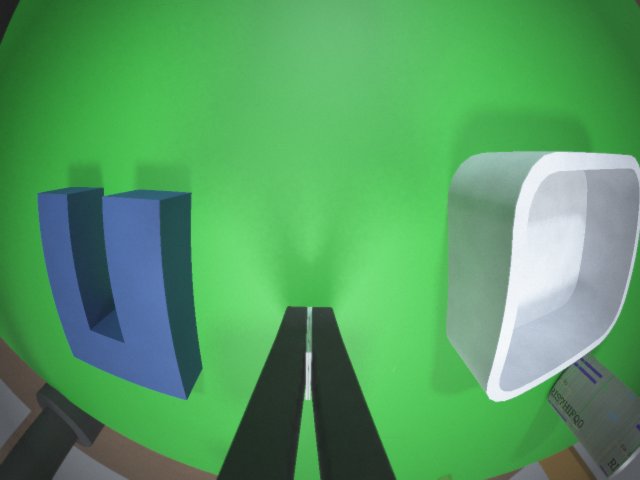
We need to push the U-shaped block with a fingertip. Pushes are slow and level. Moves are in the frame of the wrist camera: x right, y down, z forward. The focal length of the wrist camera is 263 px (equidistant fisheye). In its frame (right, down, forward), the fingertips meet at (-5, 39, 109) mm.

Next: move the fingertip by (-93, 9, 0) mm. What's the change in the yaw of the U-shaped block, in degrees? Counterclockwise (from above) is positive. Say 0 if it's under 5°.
-13

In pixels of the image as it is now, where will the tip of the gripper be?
(135, 330)

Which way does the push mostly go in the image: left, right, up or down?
left

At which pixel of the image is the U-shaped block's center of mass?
(114, 297)

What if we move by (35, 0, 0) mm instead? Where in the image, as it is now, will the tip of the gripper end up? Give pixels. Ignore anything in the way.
(388, 328)

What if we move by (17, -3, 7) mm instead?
(348, 318)
